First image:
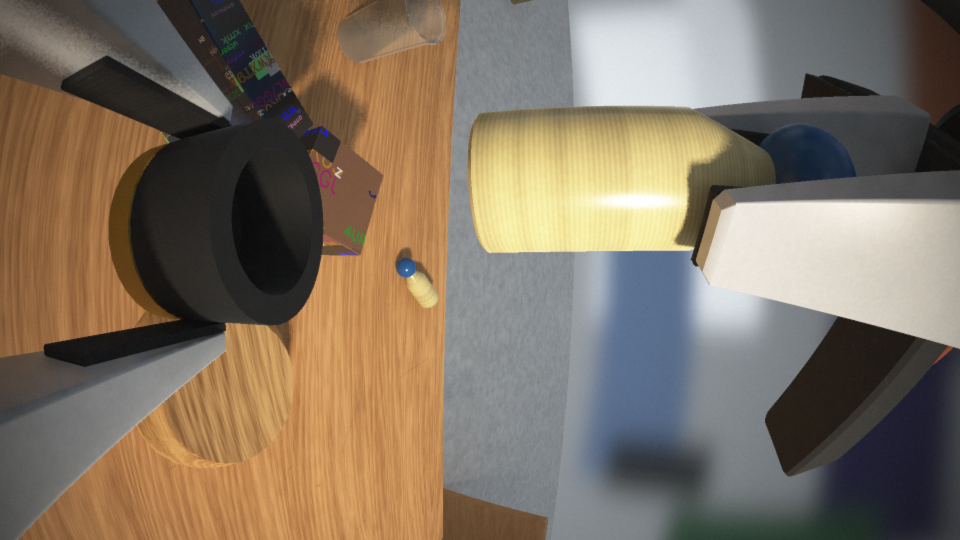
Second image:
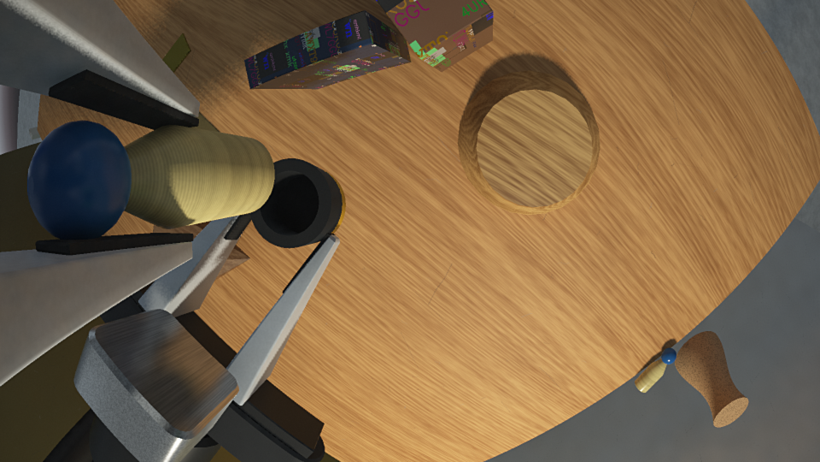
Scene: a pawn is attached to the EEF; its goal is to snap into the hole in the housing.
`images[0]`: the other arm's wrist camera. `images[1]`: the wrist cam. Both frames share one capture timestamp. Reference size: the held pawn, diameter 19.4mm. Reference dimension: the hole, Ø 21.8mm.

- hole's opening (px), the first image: x=277, y=221
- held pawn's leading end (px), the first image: x=484, y=182
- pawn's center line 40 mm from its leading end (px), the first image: x=763, y=180
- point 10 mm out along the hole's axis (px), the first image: x=337, y=217
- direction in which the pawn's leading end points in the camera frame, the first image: [-0.97, 0.01, 0.23]
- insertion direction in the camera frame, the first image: [-1.00, 0.01, 0.09]
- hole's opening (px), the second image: x=288, y=203
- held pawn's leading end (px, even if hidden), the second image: x=243, y=175
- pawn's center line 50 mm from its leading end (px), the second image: x=64, y=182
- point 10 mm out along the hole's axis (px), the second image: x=276, y=201
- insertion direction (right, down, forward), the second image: [0.01, -0.04, 1.00]
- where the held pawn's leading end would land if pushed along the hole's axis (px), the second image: x=285, y=185
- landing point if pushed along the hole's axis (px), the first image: x=291, y=195
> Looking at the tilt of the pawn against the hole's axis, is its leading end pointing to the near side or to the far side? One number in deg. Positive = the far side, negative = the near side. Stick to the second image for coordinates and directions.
-4
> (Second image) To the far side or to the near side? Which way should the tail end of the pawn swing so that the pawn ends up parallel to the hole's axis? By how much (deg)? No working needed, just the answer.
near side, 4 deg
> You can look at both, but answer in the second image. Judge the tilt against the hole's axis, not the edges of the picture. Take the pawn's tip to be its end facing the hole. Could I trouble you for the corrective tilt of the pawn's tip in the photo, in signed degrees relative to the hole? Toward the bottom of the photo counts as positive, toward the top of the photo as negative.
+7°
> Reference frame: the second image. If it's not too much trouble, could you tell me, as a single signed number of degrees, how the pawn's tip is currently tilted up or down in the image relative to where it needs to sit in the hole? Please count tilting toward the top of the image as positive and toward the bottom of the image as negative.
+7°
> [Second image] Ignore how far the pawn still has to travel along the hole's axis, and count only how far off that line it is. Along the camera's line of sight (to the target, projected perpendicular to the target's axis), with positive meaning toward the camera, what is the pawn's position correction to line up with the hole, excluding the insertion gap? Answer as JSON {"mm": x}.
{"mm": 2.2}
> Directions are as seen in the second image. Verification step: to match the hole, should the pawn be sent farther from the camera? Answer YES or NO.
NO
